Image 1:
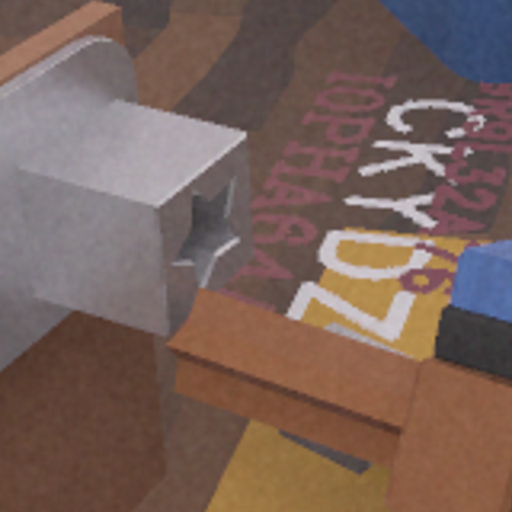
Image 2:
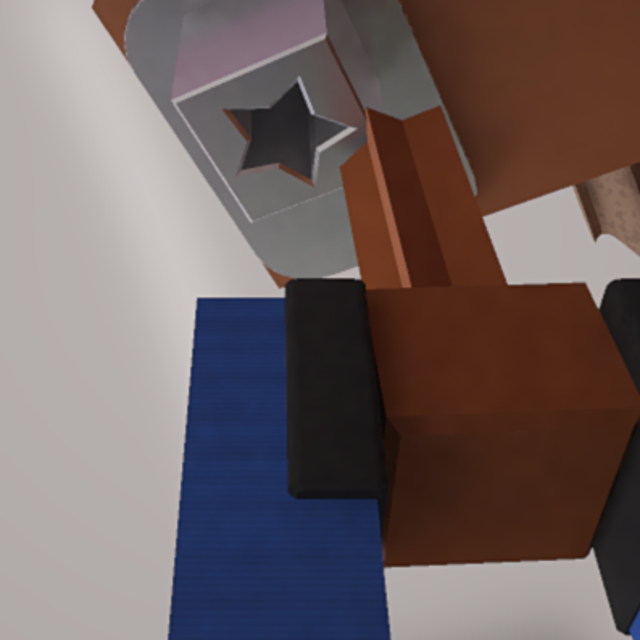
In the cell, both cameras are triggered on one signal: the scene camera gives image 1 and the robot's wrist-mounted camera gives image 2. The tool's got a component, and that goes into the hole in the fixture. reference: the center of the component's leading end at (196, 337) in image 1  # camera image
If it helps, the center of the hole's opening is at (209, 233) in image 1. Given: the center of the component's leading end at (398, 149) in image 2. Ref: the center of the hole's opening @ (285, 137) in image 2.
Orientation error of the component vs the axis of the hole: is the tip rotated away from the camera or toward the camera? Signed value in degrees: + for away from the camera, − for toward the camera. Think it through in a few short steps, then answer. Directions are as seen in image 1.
If it were straight, the component would be seen about 61° from end-on
It's seen about 63° from end-on
Its rear end leans 63 - 61 = 2° away from the camera, so its tip points toward the camera
So: -2
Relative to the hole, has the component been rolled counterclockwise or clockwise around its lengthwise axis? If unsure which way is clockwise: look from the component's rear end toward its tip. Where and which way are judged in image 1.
clockwise
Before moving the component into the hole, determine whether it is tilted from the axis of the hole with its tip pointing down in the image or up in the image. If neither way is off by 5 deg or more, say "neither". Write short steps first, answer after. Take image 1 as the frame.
Tip at (196, 337)
30 mm back along its center line: (391, 404)
If it were straight, that would be at (389, 395)
The difference has a component of 8.8 px down in the image
At about 7.84 px/mm, that's 8.8 / 7.84 = 1.1 mm
Its rear end leans asin(1.1 / 30) = 2° that way, so its tip points up in the image
So: neither
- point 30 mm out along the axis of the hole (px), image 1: (402, 286)
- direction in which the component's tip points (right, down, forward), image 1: [-0.92, -0.24, 0.30]
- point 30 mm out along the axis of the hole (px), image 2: (289, 307)
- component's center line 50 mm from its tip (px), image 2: (494, 483)
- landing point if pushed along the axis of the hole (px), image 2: (397, 142)
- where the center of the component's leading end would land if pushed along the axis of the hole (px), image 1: (186, 334)
